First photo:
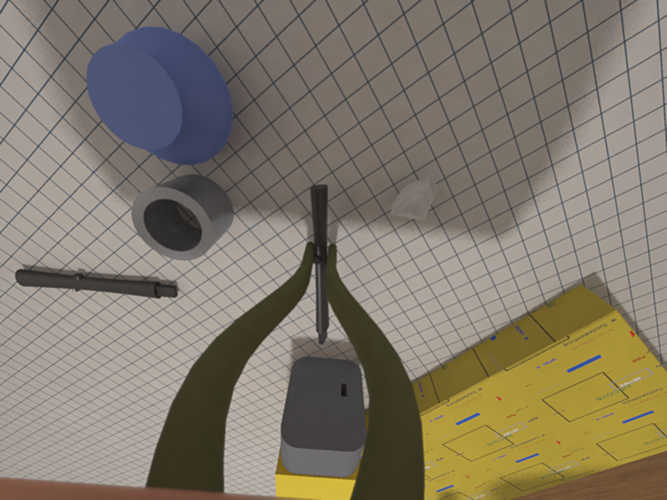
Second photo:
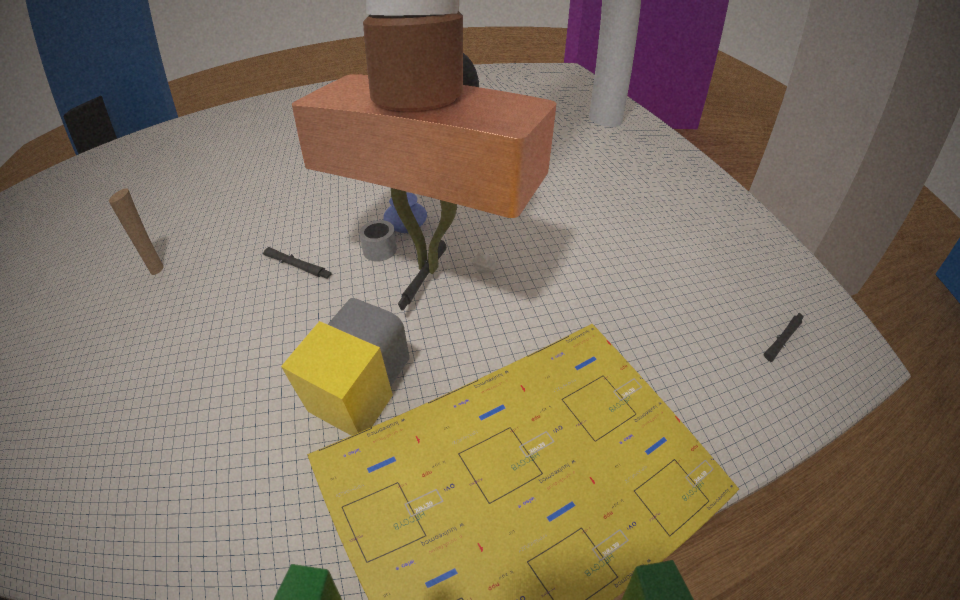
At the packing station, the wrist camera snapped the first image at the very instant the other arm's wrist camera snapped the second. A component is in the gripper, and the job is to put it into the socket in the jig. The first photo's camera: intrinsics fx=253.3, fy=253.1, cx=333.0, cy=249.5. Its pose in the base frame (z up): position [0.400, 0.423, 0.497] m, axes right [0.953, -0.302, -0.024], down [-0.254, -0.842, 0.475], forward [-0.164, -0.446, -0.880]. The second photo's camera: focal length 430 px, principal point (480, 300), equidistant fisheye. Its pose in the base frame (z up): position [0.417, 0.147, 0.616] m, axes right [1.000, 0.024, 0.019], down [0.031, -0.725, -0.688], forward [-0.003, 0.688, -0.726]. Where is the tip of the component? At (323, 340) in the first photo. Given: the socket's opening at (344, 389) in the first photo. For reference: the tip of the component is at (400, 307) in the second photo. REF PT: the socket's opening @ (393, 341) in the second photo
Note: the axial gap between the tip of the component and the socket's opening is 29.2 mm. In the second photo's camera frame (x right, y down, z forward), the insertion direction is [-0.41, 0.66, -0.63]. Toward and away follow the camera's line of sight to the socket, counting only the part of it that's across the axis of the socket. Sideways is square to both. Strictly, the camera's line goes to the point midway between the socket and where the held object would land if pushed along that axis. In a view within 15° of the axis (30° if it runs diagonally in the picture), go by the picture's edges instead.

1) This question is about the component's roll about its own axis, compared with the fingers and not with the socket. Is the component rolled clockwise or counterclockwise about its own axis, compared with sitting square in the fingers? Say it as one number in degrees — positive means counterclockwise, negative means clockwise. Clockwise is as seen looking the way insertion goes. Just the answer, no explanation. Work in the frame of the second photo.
-18
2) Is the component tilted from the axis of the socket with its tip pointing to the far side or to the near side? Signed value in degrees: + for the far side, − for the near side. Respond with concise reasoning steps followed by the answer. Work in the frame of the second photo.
Tip at (400, 307)
50 mm back along its center line: (430, 262)
If it were straight, that would be at (436, 261)
The difference has a component of 4.3 px to the far side
At about 0.88 px/mm, that's 4.3 / 0.88 = 4.9 mm
Its tail end leans asin(4.9 / 50) = 6° that way, so its tip points to the near side
Answer: -6
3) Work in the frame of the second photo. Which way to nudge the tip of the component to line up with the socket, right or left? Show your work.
Tip at (400, 307), socket at (393, 341)
Gap along the axis ≈ 29.2 mm
Pushed straight in, it lands at (376, 338)
Its miss has a component of 15.2 px left
Scale that way ≈ 1.65 px/mm
Offset = 15.2 / 1.65 = 9.2 mm
Answer: Right
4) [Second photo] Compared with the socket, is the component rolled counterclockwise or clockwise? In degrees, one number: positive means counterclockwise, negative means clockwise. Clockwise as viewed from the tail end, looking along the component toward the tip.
-18
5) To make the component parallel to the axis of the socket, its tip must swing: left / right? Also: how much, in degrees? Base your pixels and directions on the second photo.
3 degrees left
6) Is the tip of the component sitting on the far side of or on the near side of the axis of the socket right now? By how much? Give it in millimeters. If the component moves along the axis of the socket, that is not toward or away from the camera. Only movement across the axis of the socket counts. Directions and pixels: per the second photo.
11.0 mm to the far side
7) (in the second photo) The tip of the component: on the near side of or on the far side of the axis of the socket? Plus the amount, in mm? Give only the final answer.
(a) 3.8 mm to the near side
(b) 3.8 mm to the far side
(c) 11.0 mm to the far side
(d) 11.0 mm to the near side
c
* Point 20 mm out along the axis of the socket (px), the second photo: (410, 318)
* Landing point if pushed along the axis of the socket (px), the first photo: (319, 378)
